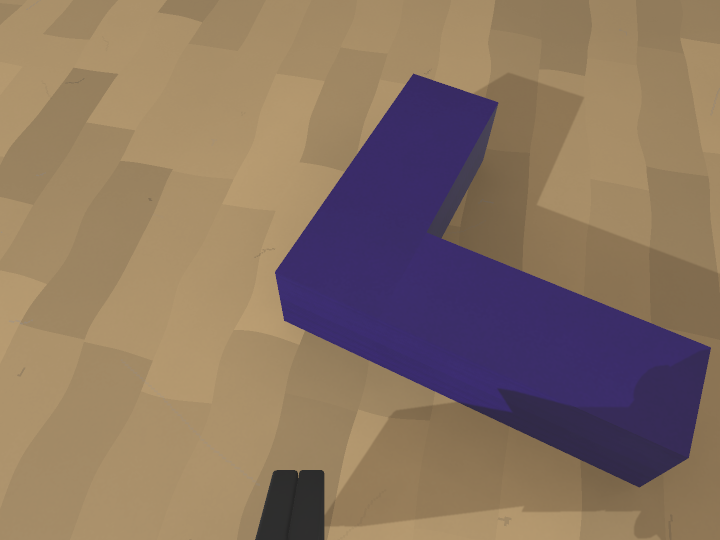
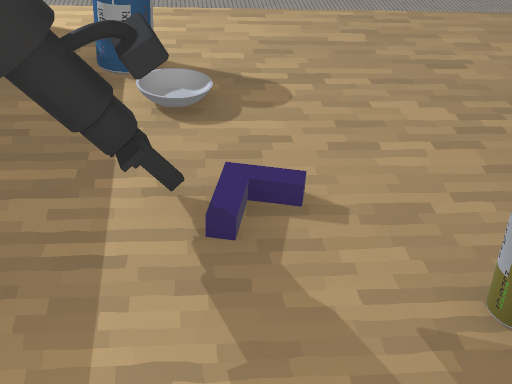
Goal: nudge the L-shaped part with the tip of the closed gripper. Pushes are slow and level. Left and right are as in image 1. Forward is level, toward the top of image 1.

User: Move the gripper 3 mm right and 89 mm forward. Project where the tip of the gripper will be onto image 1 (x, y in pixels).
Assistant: [327, 177]

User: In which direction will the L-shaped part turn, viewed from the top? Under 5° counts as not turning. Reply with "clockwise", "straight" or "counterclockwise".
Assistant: clockwise
